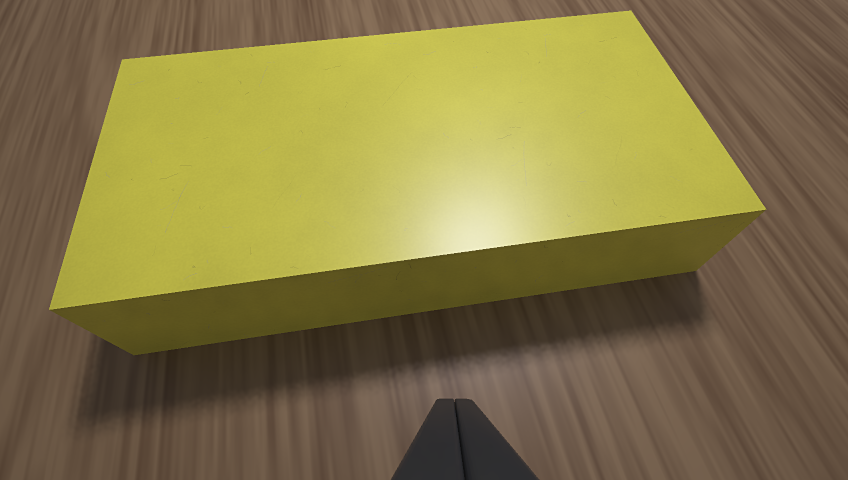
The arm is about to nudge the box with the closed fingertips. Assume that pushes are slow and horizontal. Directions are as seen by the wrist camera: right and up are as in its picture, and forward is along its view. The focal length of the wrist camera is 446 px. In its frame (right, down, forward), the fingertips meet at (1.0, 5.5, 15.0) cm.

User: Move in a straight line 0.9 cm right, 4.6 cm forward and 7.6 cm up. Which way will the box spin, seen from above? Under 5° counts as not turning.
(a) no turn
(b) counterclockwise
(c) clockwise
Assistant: b

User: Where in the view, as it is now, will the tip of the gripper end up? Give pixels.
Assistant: (468, 192)

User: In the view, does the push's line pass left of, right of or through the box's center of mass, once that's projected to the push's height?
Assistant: Right of it

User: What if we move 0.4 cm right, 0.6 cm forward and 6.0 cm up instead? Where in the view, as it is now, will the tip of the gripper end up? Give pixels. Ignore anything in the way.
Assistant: (463, 225)
